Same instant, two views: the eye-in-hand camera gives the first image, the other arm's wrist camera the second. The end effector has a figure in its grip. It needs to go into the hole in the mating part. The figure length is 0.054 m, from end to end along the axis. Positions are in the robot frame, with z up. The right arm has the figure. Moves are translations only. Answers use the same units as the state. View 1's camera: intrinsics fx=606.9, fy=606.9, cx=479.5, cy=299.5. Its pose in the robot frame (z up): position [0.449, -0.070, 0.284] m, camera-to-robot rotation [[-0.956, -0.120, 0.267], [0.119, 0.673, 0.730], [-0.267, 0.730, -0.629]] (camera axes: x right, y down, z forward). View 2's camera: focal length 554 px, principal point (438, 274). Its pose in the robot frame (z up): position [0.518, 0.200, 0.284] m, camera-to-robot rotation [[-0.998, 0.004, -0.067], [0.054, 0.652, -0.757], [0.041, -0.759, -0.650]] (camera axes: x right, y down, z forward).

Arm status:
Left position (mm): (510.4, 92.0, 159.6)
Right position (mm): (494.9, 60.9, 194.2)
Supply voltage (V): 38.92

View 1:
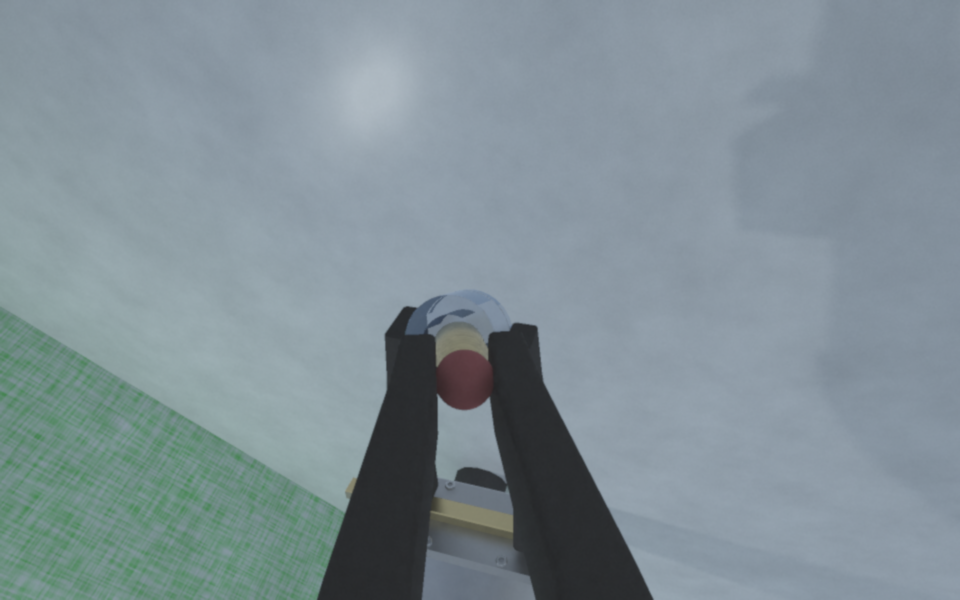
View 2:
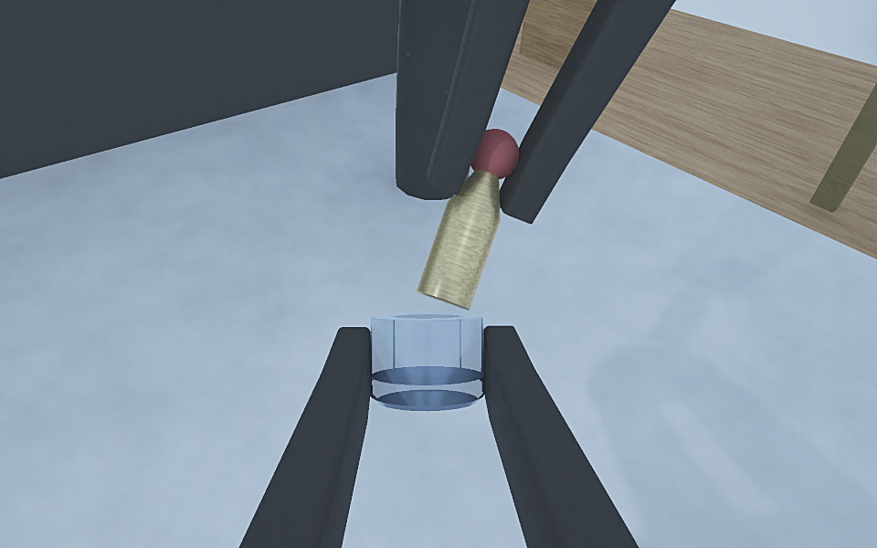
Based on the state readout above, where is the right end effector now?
(494.9, 60.9, 194.2)
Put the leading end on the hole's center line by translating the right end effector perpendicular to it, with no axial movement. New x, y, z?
(499.4, 61.3, 194.5)
